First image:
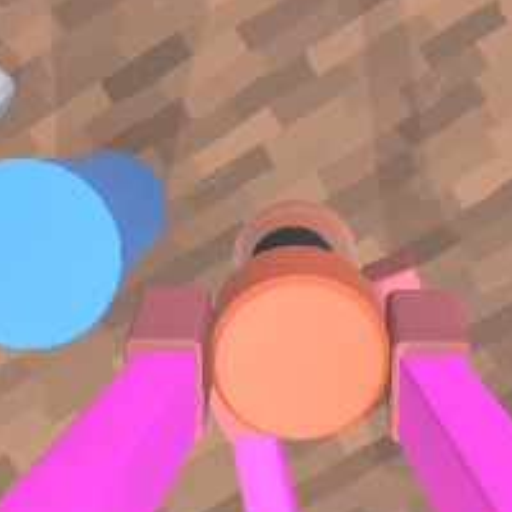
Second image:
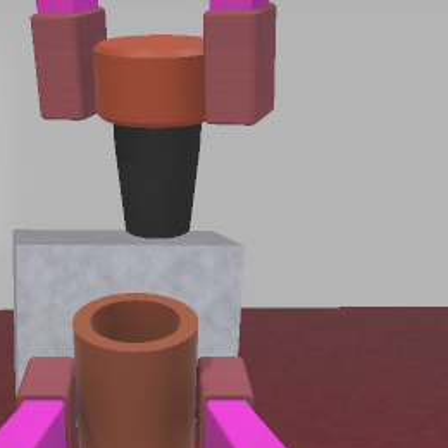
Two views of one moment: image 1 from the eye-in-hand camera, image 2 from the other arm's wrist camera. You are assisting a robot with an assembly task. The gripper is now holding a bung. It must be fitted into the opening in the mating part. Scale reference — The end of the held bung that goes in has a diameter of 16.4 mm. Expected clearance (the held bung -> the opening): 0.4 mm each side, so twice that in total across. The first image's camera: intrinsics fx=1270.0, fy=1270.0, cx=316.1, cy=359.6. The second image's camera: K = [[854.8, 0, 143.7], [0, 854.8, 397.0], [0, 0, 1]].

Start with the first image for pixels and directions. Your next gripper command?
Tilt the bung's back end 2.8 degrees farther from the camera, pivoting on its tip. Move the bung 0.5 mm right and 20.1 mm farther from the camera. Then slide it straight in.

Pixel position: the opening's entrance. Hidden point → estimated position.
(308, 353)

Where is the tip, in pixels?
(292, 266)

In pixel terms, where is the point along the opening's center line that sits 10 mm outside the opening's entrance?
(313, 381)

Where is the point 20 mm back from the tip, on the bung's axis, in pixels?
(296, 318)

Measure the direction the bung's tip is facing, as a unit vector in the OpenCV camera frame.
[-0.04, -0.42, 0.91]

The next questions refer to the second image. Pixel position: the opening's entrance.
(135, 320)

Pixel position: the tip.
(157, 228)

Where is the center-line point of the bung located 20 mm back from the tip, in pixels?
(157, 125)

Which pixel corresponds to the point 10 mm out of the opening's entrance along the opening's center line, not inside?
(135, 271)

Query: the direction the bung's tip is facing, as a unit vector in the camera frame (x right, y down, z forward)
[0.01, 0.87, 0.50]

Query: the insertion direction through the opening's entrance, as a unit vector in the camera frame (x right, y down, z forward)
[0.00, 0.84, 0.54]

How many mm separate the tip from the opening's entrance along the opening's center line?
10.4 mm

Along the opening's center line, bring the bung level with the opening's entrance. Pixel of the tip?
(157, 276)

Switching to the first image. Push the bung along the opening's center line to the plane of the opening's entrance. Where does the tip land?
(289, 240)
